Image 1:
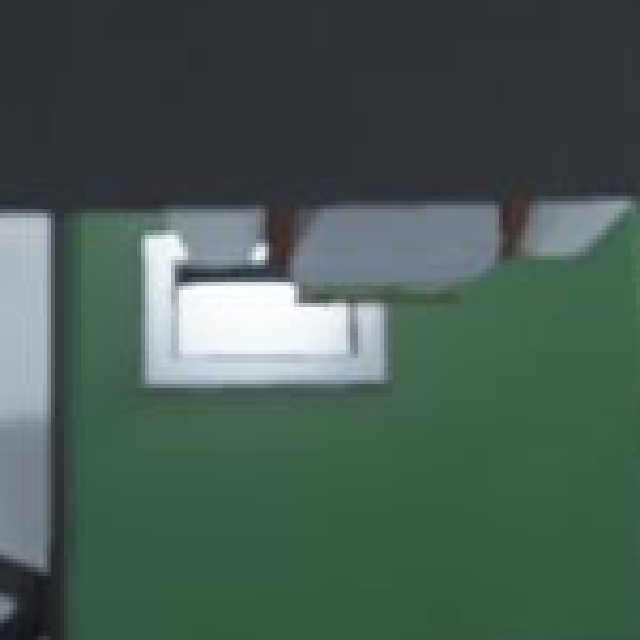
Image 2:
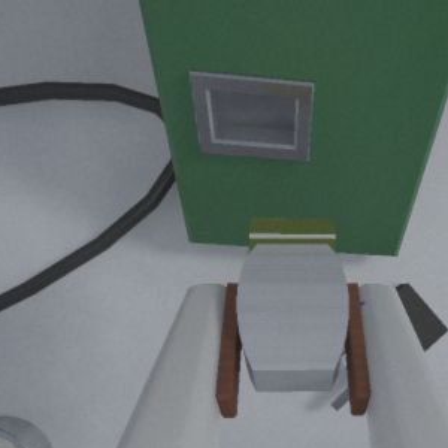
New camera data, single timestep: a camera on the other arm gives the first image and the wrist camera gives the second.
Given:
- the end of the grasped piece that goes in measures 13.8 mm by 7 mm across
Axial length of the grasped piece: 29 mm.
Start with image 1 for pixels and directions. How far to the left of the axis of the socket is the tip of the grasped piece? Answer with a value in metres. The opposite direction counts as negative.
-0.0091

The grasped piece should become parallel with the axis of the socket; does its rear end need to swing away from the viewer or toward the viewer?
away

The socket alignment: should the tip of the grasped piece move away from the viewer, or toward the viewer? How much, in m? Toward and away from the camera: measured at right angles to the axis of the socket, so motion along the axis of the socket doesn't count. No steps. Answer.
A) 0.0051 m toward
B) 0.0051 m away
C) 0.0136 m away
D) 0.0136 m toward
B

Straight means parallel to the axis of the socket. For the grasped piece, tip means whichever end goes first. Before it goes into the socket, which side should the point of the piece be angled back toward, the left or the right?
It should be angled back toward the right.

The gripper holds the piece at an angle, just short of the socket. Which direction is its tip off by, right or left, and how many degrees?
Left, 3 degrees
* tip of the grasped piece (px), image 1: (372, 267)
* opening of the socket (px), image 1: (264, 307)
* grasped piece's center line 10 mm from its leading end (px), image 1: (383, 229)
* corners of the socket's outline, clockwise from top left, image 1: (177, 263), (349, 262), (352, 351), (178, 353)
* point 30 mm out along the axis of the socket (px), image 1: (269, 175)
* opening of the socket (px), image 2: (253, 121)
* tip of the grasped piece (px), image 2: (292, 233)
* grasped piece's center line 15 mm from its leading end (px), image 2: (293, 303)
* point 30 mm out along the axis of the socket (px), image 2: (236, 226)
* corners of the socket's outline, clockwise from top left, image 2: (209, 93), (295, 101), (293, 147), (214, 140)
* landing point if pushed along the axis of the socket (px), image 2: (296, 154)
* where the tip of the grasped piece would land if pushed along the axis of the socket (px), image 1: (360, 365)
